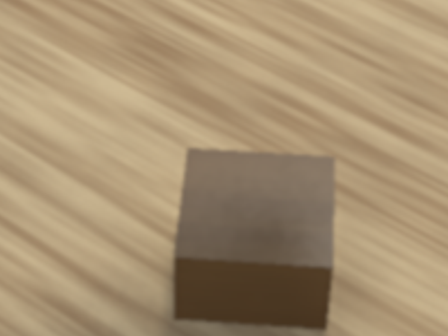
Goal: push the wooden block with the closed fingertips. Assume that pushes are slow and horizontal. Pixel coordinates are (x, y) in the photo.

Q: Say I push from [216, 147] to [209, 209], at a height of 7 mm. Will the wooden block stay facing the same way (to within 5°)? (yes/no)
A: no
